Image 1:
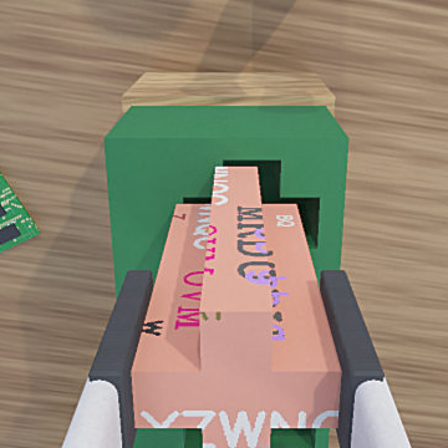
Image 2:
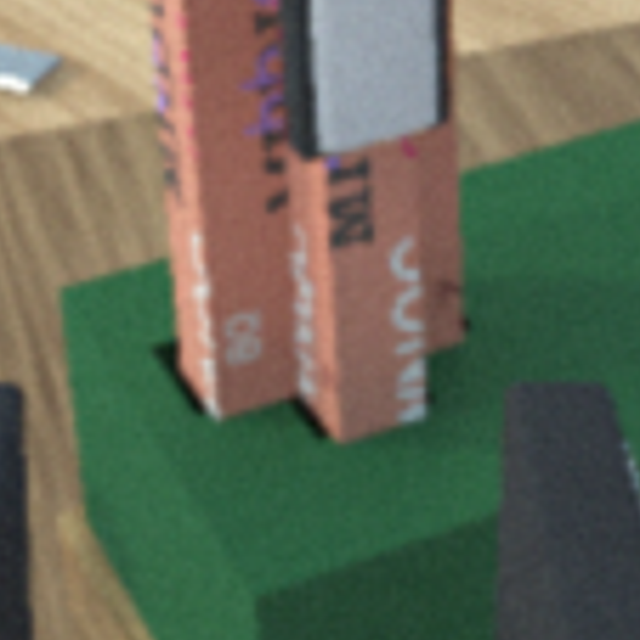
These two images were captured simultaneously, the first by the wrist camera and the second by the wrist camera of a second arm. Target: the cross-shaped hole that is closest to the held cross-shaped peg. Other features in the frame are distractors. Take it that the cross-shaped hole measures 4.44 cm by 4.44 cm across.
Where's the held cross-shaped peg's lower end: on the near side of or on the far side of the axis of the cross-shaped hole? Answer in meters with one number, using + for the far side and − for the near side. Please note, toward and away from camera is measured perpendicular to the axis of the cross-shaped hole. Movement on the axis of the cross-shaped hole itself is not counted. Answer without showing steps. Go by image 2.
-0.0047
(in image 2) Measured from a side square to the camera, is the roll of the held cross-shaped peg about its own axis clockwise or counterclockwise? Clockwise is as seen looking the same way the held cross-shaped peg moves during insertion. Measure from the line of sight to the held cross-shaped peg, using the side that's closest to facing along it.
counterclockwise
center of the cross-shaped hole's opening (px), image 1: [251, 223]
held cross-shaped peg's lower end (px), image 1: [236, 222]
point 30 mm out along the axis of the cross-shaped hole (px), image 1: [254, 271]
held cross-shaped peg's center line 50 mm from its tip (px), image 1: [236, 313]
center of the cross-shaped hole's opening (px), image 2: [311, 337]
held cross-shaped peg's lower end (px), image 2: [323, 355]
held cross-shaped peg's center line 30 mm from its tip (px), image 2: [313, 180]
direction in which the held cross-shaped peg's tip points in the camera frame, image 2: [0.06, 0.91, 0.41]
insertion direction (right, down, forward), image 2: [0.06, 0.91, 0.41]
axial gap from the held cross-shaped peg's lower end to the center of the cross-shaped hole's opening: 0.0001 m
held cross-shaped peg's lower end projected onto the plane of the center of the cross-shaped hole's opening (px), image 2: [323, 355]
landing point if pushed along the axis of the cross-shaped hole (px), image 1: [236, 222]
